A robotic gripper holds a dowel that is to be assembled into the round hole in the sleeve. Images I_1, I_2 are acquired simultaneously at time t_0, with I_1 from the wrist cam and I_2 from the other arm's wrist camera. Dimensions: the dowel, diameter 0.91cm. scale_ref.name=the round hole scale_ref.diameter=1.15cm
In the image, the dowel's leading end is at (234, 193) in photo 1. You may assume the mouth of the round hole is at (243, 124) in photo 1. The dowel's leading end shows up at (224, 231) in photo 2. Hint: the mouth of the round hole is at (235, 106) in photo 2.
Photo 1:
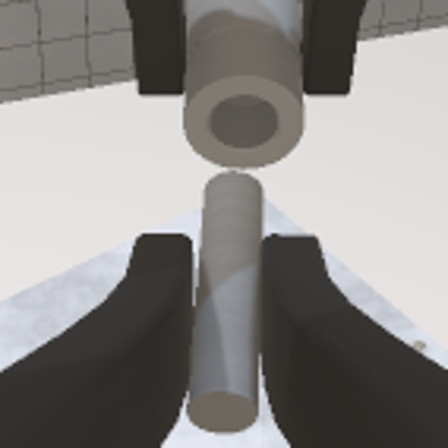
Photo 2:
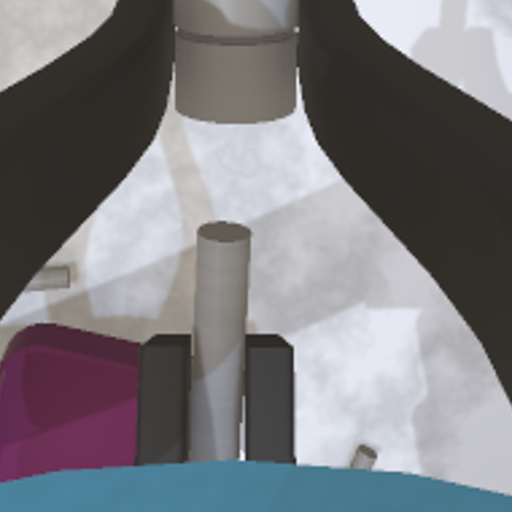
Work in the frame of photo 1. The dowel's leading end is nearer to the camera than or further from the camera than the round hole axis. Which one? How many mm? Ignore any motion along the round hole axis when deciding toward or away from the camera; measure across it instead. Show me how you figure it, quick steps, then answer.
Photo 1: tip at (234, 193), round hole at (243, 124)
Photo 2: tip at (224, 231), round hole at (235, 106)
Let g be the gap along the axis, d the offset away from photo 1's camera, and s the offset to the right in photo 1
s ≈ -1.6 mm
In photo 1 it looks 10.2 mm out along the axis: 0.65 g + 0.76 d + 0.01 s = 10.2
In photo 2 it looks 20.8 mm out along the axis: 0.96 g - 0.28 d = 20.8
Solving: g = 20.5 mm, d = -4.1 mm
Answer: 4.1 mm nearer

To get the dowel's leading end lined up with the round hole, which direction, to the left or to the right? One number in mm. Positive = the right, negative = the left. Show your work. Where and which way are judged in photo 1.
Tip at (234, 193), round hole at (243, 124)
Gap along the axis ≈ 20.5 mm
Pushed straight in, it lands at (233, 105)
Its miss has a component of 9.9 px to the left
Scale that way ≈ 6.1 px/mm
Offset = 9.9 / 6.1 = 1.6 mm
Answer: 1.6
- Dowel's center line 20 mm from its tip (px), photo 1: (228, 291)
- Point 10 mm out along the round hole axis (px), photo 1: (244, 166)
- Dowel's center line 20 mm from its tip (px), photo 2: (219, 343)
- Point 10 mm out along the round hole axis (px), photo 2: (234, 163)
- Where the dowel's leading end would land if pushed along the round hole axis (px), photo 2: (224, 113)

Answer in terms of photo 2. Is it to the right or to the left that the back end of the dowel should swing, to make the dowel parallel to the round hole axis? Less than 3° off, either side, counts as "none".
none
